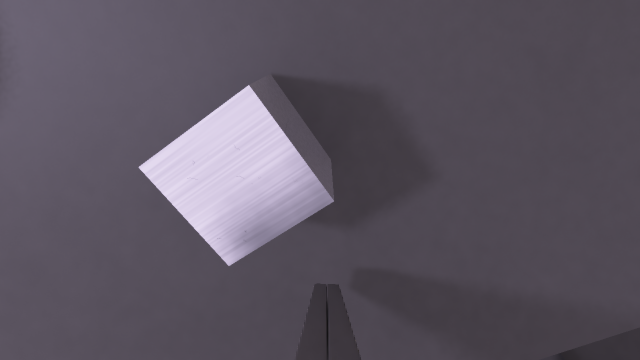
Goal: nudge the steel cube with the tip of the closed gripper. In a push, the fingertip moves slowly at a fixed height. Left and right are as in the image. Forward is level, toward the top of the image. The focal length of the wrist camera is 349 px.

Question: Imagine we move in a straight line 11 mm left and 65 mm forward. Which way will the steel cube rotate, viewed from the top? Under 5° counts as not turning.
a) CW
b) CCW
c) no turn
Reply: b

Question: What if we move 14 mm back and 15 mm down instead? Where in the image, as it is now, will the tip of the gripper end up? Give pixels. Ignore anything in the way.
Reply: (325, 295)
